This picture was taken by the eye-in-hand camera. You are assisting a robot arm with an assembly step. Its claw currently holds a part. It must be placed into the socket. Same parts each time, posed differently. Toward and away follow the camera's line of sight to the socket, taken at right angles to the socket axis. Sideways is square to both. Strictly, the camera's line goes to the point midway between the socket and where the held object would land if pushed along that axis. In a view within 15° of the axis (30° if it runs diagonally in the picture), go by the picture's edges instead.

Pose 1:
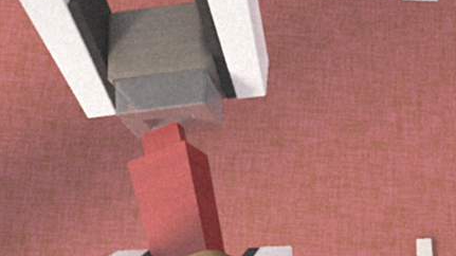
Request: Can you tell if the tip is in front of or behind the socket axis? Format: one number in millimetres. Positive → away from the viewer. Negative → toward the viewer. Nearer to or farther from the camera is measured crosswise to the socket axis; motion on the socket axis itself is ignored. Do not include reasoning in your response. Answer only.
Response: 0

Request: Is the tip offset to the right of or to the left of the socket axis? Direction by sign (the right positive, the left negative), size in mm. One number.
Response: -2
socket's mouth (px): (171, 122)

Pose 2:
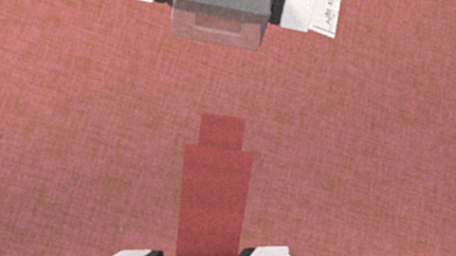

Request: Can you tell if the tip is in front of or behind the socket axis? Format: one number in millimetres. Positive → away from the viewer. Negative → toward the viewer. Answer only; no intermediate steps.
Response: 0

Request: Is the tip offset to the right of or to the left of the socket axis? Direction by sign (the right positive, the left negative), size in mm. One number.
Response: 2
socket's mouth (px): (219, 25)

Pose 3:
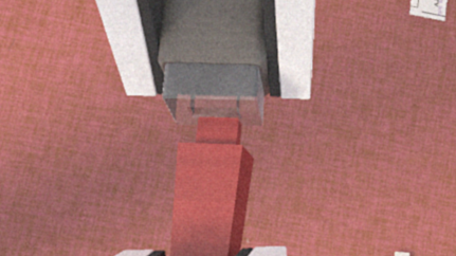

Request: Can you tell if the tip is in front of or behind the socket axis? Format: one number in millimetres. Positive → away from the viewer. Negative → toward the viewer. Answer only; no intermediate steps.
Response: -3

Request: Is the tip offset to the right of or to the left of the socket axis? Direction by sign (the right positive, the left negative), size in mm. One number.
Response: 1
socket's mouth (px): (214, 112)

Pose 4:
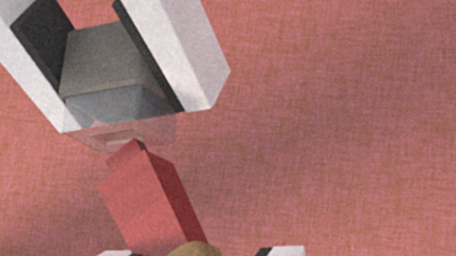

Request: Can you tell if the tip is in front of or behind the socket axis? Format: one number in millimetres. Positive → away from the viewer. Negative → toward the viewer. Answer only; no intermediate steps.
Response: 1

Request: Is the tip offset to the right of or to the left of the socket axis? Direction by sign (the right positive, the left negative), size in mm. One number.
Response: 1
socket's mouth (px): (118, 138)

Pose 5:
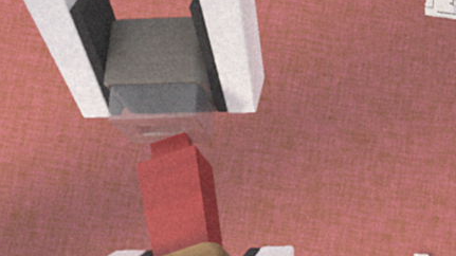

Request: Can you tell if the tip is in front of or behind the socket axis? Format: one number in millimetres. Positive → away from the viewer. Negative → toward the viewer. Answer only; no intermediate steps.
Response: 0

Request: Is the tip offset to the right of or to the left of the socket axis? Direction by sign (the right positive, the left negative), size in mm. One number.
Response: 2
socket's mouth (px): (161, 130)

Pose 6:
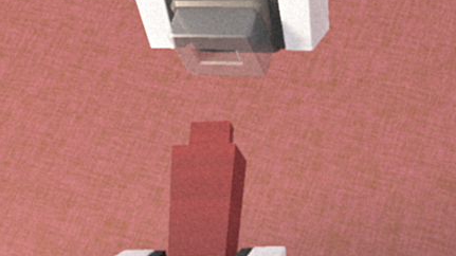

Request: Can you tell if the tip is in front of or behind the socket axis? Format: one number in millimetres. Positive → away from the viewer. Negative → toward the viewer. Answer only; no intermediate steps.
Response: 1

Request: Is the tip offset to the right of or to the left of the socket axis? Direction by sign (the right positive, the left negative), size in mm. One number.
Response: 3
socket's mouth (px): (217, 57)

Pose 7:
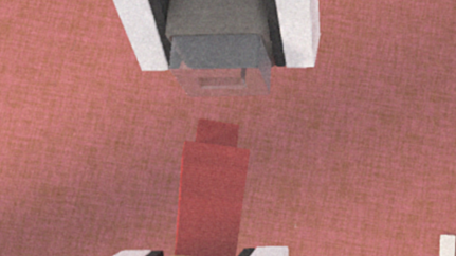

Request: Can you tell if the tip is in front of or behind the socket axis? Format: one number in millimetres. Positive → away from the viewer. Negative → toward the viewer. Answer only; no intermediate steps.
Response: -2

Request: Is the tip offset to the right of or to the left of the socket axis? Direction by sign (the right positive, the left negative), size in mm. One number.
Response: 0
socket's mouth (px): (221, 83)

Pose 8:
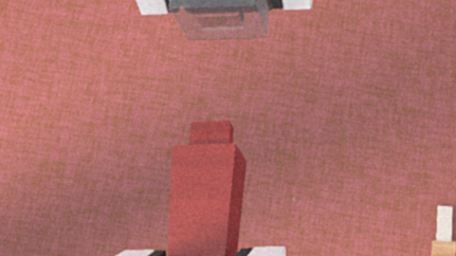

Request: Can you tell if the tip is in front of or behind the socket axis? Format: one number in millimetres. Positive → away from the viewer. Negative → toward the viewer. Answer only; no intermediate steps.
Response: 0

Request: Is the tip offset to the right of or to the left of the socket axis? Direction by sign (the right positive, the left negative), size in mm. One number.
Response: 0
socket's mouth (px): (219, 23)
